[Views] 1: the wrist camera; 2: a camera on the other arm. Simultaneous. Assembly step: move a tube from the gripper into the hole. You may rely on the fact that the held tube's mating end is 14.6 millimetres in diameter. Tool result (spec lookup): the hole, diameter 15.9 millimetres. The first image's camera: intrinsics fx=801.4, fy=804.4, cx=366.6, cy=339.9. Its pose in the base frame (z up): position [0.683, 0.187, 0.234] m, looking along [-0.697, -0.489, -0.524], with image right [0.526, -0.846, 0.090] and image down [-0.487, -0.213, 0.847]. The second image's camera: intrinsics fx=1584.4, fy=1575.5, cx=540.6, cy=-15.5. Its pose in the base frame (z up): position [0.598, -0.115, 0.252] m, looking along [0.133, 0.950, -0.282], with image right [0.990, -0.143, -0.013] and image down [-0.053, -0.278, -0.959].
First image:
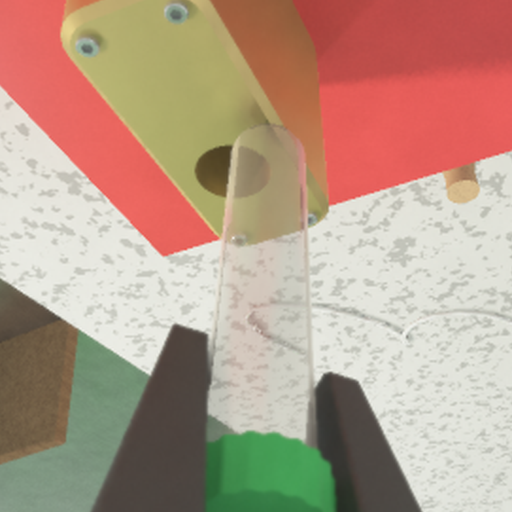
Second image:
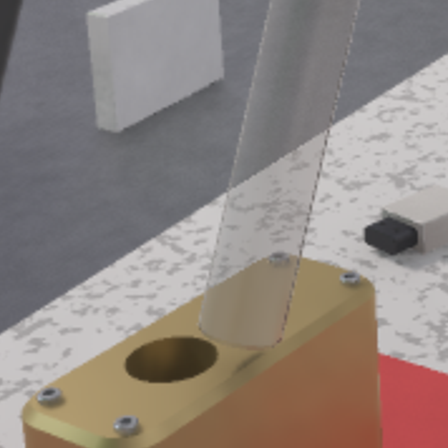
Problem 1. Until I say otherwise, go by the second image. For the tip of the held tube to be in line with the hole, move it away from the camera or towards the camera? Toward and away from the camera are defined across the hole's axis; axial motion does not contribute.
Away
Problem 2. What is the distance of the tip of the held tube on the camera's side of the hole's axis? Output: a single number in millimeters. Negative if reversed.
+3.5
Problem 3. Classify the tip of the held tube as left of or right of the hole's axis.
Right
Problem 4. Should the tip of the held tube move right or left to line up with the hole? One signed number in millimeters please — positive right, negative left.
-11.6
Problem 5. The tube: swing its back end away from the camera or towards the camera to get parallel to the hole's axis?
Towards
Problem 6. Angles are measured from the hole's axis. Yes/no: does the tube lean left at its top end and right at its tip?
no
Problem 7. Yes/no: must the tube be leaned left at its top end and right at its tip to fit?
yes
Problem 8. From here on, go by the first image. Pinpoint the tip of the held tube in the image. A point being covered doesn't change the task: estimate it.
(268, 156)
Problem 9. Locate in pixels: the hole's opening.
(233, 172)
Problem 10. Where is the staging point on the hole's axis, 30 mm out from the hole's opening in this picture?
(233, 288)
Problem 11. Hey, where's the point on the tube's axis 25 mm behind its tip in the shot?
(266, 221)
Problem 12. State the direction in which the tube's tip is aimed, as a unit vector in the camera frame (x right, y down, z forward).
[-0.08, -0.63, 0.77]
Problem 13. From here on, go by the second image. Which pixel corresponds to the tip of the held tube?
(239, 335)
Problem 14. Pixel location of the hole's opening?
(171, 359)
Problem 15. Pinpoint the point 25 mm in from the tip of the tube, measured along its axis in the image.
(270, 196)
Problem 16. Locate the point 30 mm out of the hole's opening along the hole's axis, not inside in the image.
(157, 200)
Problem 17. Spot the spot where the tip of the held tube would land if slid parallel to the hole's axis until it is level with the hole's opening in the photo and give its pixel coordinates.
(241, 360)
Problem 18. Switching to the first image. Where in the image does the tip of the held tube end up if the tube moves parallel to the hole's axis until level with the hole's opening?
(268, 139)
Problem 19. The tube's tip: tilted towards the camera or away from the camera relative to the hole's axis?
Away
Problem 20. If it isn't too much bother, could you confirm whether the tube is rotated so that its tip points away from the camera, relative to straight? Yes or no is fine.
Yes
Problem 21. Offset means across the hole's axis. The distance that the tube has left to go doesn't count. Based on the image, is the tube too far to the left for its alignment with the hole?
No
